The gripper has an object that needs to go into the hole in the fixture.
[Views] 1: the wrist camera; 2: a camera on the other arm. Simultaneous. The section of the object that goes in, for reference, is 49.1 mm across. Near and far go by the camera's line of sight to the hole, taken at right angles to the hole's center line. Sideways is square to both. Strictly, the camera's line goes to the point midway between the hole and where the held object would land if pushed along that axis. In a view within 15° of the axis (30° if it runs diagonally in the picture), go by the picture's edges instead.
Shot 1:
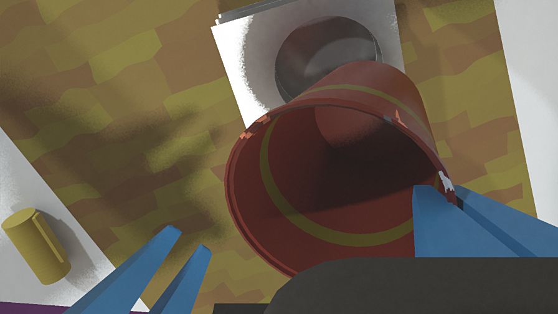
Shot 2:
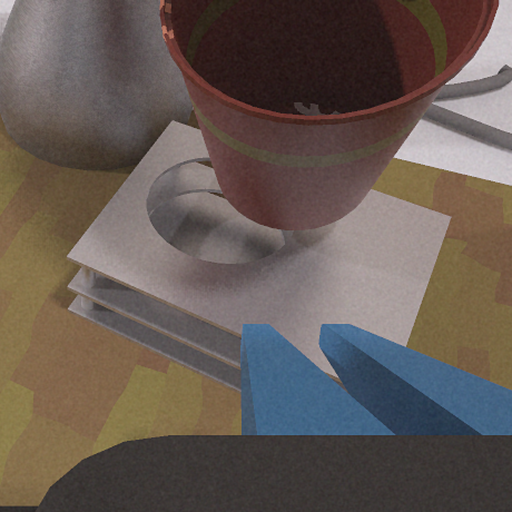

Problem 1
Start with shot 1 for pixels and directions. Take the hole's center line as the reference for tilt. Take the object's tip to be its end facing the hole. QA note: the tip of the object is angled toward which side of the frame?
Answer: Right
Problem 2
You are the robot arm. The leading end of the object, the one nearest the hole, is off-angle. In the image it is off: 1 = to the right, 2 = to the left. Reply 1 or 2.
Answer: 1
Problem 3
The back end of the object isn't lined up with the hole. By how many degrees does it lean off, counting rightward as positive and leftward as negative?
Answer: -18°
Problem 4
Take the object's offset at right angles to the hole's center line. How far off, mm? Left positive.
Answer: -9 mm
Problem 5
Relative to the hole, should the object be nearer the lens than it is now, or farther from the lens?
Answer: Nearer
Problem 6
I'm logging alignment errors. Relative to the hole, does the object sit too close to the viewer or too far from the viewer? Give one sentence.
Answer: It sits too far from the viewer.
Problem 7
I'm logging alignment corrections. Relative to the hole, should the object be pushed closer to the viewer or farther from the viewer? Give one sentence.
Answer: It should be pushed closer to the viewer.
